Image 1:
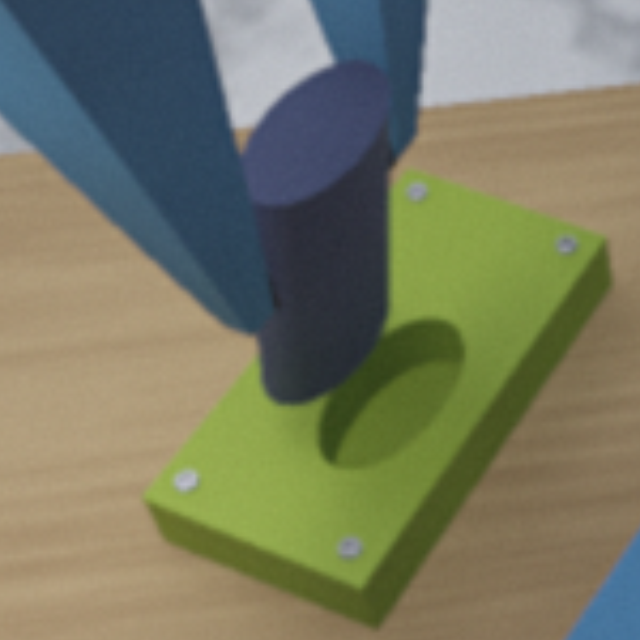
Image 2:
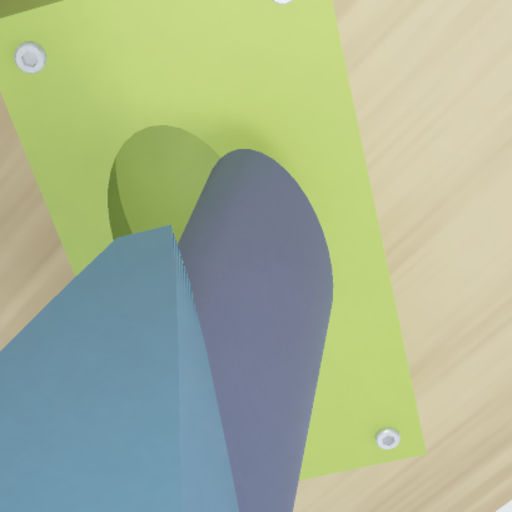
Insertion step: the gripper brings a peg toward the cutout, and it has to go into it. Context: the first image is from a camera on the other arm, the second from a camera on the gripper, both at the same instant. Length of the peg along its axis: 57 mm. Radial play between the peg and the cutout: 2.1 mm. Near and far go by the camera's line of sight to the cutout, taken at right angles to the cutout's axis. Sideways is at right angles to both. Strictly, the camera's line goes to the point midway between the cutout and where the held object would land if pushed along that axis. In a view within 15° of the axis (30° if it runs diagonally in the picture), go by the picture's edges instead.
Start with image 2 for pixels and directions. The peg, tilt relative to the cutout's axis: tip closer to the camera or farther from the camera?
Closer

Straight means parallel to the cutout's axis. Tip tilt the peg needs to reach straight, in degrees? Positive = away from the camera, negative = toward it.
+3°

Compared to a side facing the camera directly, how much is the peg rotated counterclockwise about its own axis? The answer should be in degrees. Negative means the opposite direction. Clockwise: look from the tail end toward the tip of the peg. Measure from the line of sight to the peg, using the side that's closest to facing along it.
28

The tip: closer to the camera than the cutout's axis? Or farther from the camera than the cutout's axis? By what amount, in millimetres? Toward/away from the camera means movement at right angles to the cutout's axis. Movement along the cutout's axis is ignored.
Closer, 2 mm

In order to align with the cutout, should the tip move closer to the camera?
No

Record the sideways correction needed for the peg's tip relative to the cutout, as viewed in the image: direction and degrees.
Left, 12°

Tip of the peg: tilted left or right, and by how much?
Right by 12°
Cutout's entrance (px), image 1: [392, 391]
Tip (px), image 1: [327, 336]
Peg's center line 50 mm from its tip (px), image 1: [318, 160]
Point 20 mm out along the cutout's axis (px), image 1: [369, 320]
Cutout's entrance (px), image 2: [186, 241]
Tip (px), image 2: [268, 257]
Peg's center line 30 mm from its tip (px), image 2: [223, 405]
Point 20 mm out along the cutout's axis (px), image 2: [183, 318]
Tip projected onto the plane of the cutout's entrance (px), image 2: [265, 223]
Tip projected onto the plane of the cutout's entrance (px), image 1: [338, 369]

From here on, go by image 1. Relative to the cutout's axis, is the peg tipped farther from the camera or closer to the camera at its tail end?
Closer

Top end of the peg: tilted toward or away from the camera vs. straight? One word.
toward

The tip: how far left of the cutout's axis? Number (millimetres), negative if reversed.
8

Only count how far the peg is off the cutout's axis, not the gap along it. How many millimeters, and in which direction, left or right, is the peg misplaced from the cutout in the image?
8 mm, left
